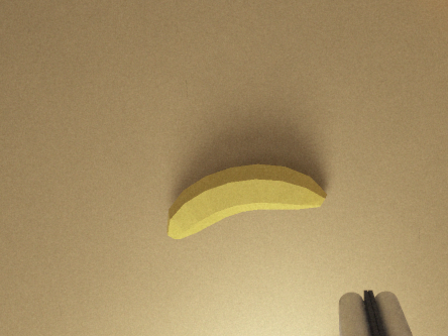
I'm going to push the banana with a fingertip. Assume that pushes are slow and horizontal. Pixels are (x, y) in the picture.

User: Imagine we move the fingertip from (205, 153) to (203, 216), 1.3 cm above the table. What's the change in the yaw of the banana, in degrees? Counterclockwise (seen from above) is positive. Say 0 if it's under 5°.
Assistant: 35
